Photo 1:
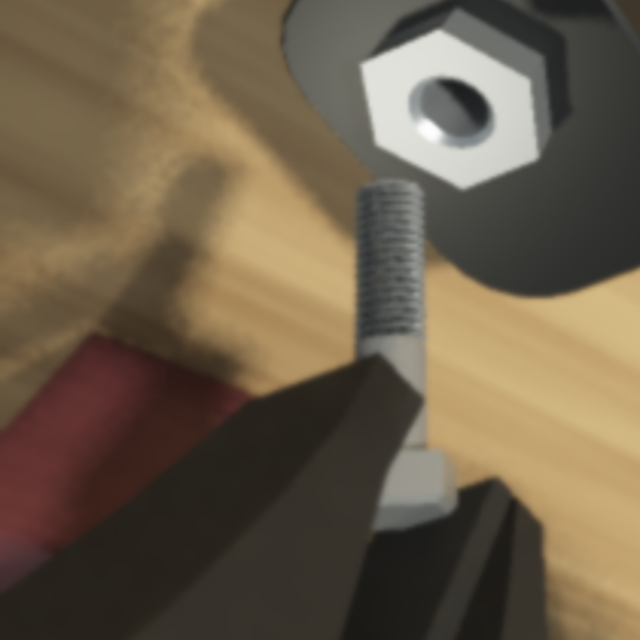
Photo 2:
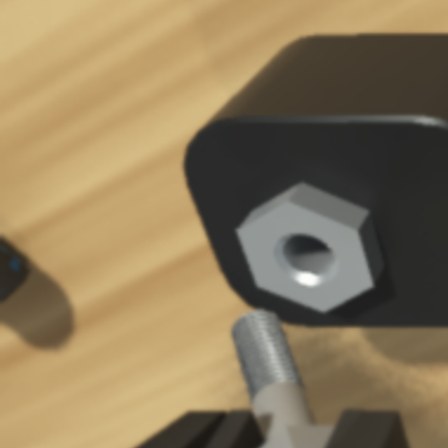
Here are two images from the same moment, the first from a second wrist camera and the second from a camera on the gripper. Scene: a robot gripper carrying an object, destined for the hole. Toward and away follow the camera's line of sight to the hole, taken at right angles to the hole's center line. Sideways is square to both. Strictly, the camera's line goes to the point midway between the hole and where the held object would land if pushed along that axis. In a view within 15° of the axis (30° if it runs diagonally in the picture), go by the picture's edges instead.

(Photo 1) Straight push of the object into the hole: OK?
No. Swing the object's back end 28 degrees left and 17 degrees to the near side, pivoting on its tip. Then slide it straight in.
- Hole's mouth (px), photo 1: (451, 112)
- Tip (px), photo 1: (390, 192)
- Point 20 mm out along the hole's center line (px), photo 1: (326, 296)
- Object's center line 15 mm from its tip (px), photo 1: (390, 424)
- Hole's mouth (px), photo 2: (306, 259)
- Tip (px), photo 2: (255, 328)
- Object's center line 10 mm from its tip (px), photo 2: (279, 398)
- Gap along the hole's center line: 10.2 mm
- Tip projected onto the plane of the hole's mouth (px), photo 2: (302, 259)
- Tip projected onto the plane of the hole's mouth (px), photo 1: (448, 108)
